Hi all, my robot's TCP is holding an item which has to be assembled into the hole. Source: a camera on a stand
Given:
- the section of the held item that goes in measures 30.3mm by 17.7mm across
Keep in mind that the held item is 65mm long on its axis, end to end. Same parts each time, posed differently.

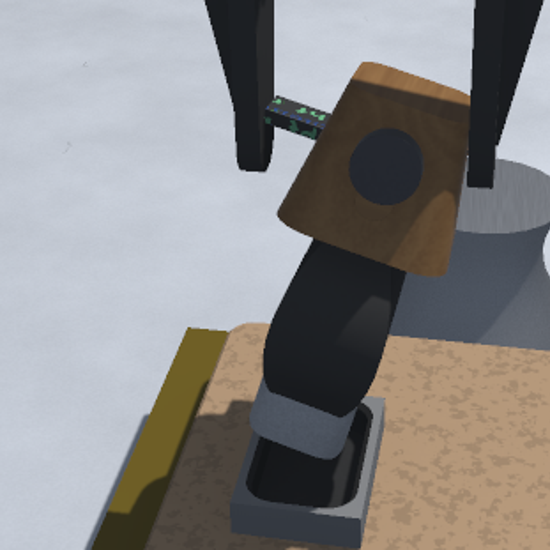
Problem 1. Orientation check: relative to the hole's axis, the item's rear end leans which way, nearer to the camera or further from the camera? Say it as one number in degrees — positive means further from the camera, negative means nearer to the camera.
9
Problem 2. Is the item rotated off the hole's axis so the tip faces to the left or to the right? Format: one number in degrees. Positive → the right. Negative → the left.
-17
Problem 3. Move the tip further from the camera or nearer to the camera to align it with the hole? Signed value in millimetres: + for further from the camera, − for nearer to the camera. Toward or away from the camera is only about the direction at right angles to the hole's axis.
-3

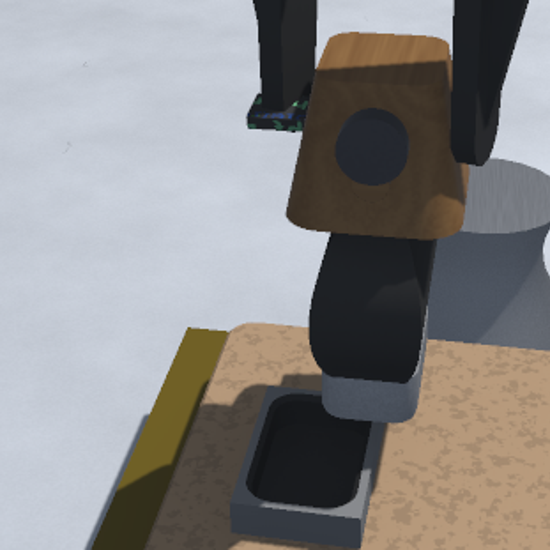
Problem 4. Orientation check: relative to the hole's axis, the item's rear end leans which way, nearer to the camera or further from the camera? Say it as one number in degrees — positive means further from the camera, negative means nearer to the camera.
2
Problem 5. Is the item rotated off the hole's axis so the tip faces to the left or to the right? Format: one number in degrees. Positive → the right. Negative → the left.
0
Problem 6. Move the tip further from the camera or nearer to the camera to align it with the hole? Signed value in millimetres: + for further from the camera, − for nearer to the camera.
-12

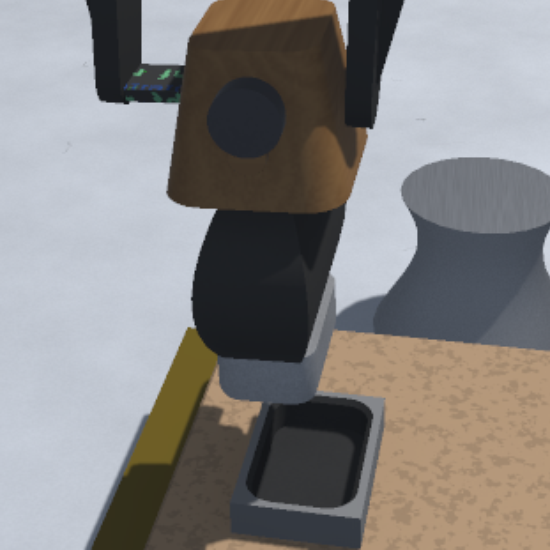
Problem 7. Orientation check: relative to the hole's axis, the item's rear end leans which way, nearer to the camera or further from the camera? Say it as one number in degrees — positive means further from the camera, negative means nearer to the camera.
1
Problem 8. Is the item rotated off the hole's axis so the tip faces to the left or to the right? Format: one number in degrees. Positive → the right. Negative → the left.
2
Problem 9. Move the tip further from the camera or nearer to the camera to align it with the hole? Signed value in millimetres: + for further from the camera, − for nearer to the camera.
-3

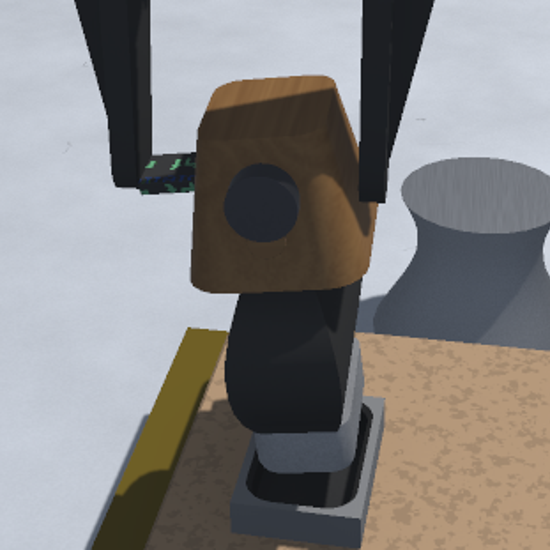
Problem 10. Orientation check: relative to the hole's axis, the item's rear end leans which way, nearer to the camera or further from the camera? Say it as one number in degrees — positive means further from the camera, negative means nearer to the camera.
1
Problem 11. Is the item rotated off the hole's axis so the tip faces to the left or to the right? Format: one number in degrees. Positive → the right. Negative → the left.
7
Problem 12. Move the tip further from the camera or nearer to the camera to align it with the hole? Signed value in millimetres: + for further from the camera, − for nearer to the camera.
-2

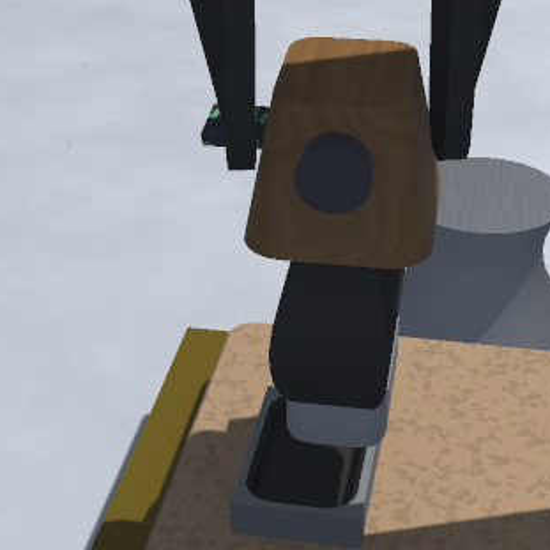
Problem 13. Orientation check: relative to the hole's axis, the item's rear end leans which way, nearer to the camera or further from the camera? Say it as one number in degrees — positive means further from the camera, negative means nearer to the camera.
-3
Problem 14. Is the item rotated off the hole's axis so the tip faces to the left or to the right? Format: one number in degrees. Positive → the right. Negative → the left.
0
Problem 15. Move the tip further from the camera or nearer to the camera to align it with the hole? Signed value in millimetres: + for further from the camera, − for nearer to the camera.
1

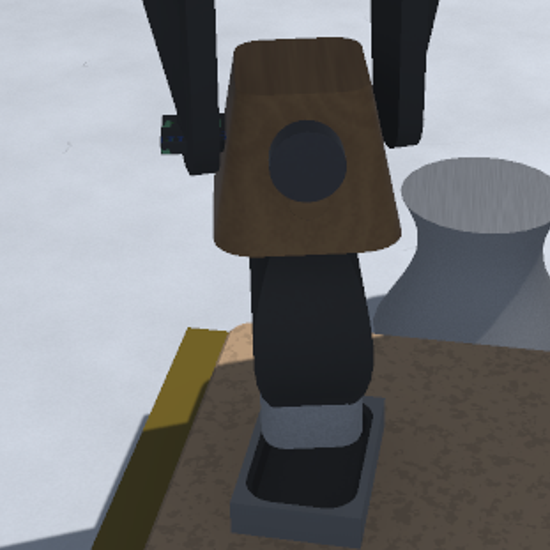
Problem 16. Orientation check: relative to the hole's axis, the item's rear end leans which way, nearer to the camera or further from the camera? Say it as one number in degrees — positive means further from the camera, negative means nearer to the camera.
2
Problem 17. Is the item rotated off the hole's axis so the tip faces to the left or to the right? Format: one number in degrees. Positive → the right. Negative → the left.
1
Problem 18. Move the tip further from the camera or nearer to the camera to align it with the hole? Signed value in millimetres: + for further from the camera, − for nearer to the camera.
2
